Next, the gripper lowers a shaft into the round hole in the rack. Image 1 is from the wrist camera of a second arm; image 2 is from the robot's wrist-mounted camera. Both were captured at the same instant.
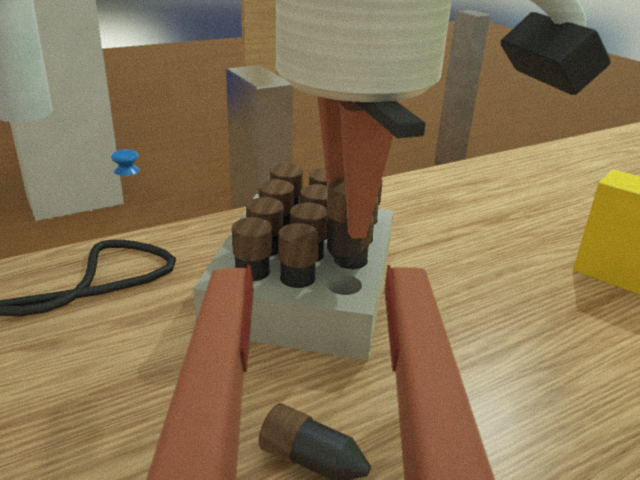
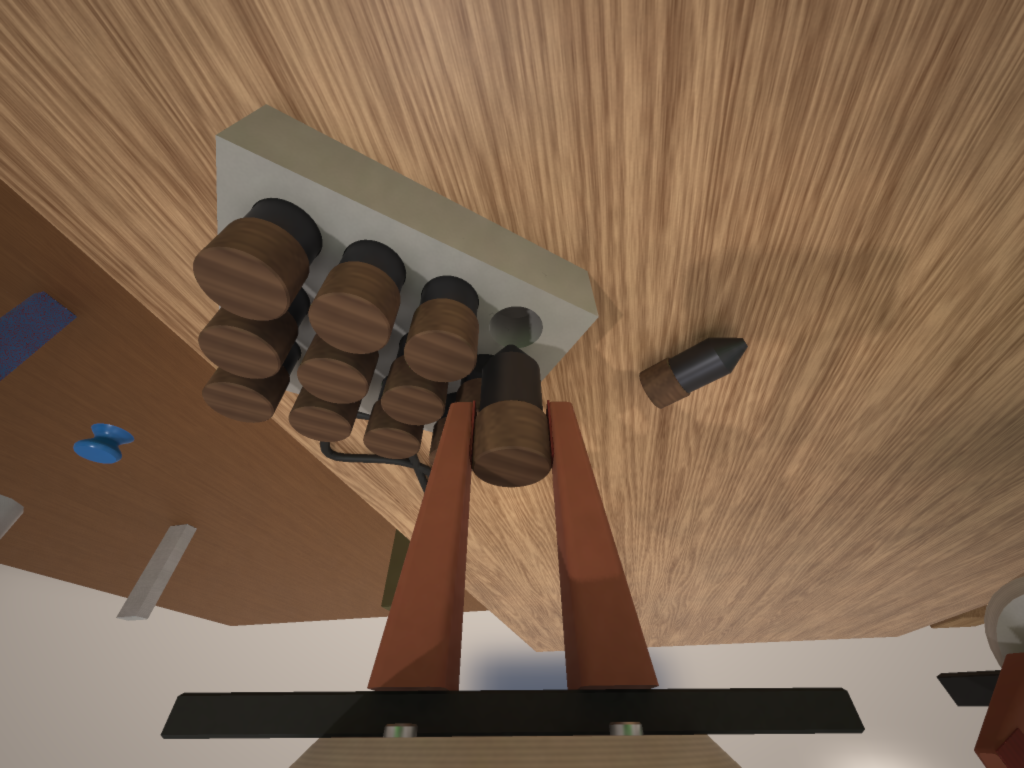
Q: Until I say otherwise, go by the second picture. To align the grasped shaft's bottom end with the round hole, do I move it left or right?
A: right

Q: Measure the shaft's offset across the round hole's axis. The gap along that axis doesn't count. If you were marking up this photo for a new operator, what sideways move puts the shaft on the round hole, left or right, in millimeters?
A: Right, 2 mm
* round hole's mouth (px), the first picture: [343, 284]
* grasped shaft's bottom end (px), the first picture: [343, 265]
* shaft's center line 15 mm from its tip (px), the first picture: [345, 241]
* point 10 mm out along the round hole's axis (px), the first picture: [345, 268]
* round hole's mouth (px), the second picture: [515, 328]
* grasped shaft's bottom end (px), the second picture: [510, 349]
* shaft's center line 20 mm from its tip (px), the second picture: [511, 392]
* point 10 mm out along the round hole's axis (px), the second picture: [516, 346]
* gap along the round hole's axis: 11 mm
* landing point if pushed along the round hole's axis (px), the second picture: [510, 329]
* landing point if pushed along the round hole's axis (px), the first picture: [342, 282]
